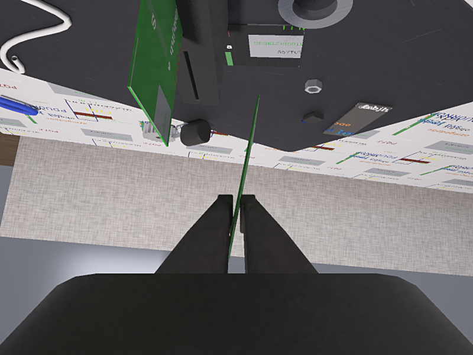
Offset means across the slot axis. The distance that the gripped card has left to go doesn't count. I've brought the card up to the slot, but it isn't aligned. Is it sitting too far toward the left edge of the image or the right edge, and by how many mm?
The right edge, 35.3 mm

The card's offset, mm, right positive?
35.3 mm

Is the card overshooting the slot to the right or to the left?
right

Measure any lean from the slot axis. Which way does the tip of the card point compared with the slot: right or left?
Right

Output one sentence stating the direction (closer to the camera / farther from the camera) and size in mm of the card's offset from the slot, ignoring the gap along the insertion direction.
The card is 14.2 mm closer to the camera.

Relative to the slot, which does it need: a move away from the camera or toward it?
away
